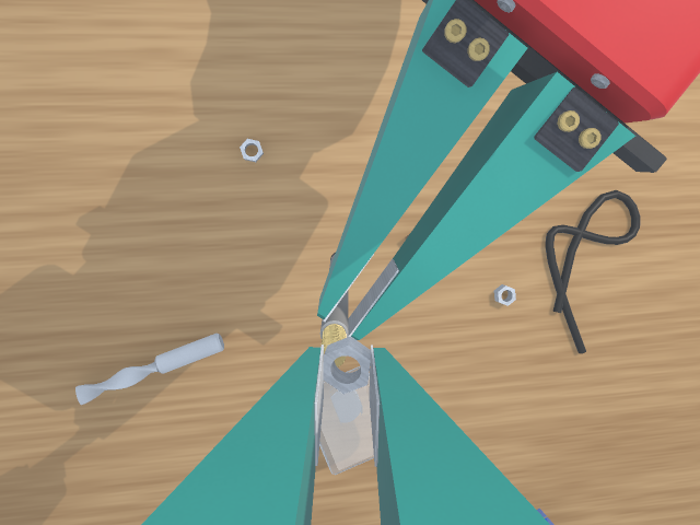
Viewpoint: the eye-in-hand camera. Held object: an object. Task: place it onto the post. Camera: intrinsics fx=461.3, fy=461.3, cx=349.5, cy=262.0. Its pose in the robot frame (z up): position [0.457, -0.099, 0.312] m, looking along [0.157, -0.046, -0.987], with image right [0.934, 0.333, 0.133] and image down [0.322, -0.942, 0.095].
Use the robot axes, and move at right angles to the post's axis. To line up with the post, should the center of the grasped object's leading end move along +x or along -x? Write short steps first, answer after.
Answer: Move right ≈ -4.6 mm, along [0.94, 0.30, 0.12]
Move to the far side ≈ -0.2 mm, along [0.32, -0.94, -0.15]
x: -4.6 × 0.94 + -0.2 × 0.32 = -4.4 mm
Final answer: -x
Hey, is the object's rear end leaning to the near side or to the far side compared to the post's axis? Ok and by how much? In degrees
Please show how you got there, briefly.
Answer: If it were straight, the object would be seen about 26° from end-on
It's seen about 26° from end-on
Its rear end leans 26 - 26 = 0°
Final answer: 0°
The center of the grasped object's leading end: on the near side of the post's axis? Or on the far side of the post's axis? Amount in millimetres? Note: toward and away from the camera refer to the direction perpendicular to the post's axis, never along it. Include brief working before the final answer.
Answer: Leading end at [348, 359], post at [332, 356]
Gap along the axis ≈ 1.3 mm
Pushed straight on, it lands at [348, 357]
Its miss has a component of 0.7 px to the far side
Scale that way ≈ 3.14 px/mm
Offset = 0.7 / 3.14 = 0.2 mm
Final answer: 0.2 mm to the far side
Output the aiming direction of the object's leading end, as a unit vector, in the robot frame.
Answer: [0.17, 0.20, -0.96]
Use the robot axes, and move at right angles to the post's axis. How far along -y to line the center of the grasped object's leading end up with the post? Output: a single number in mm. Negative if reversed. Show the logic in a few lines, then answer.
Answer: Move right ≈ -4.6 mm, along [0.94, 0.30, 0.12]
Move to the far side ≈ -0.2 mm, along [0.32, -0.94, -0.15]
y: -4.6 × 0.3 + -0.2 × -0.94 = -1.2 mm
Final answer: +1.2
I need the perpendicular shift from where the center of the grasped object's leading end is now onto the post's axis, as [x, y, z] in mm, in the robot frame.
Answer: [-4.4, -1.2, -0.5]
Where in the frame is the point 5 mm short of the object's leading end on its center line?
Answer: [346, 367]
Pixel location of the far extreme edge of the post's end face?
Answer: [332, 368]
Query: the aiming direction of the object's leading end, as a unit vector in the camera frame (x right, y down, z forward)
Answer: [0.10, -0.23, 0.97]
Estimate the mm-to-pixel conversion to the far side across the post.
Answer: 3.1
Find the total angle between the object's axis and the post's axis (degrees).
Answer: 6
